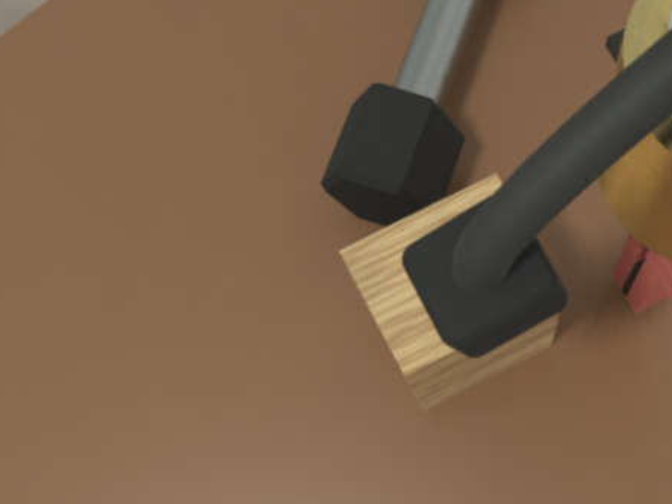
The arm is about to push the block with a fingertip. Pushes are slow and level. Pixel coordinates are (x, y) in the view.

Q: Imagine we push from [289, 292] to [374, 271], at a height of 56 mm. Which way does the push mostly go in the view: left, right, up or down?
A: right

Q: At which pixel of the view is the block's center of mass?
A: [456, 303]

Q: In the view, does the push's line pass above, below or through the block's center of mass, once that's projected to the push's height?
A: Above it

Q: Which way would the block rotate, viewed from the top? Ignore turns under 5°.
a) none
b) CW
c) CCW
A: b
